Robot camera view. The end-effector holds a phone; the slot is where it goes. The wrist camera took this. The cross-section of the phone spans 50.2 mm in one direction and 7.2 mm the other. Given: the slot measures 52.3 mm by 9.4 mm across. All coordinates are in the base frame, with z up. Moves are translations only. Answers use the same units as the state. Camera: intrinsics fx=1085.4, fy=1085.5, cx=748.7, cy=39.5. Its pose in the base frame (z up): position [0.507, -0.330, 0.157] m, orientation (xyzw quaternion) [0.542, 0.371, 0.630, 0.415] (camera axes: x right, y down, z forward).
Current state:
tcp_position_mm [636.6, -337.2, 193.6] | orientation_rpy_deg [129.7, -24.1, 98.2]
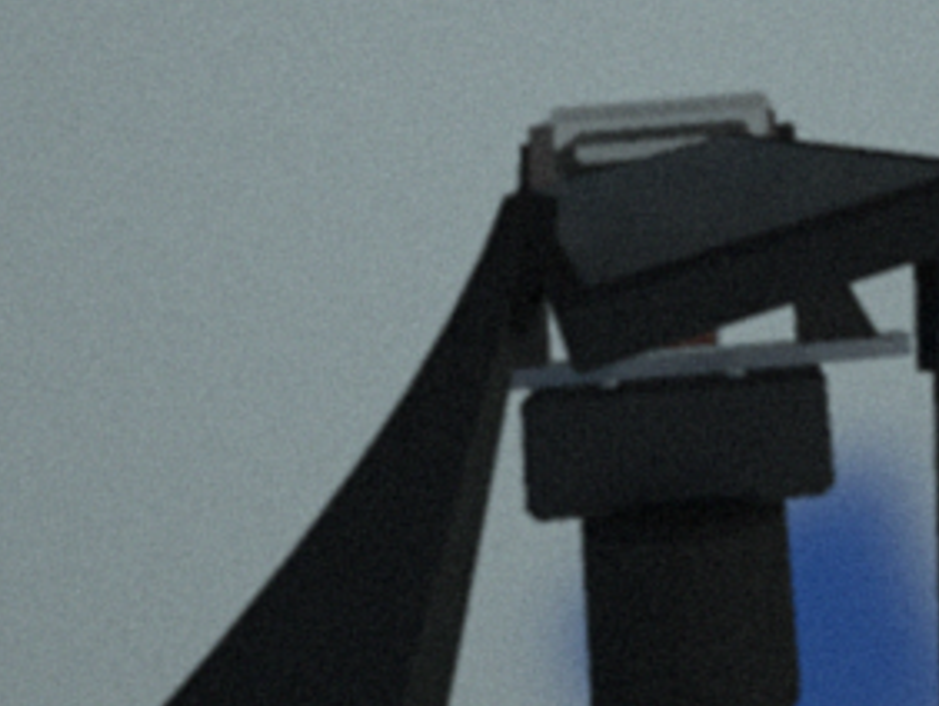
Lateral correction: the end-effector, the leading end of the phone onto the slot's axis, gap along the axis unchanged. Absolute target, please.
[636.3, -335.2, 196.1]
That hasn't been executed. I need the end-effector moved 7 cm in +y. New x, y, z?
[636.6, -267.2, 193.6]
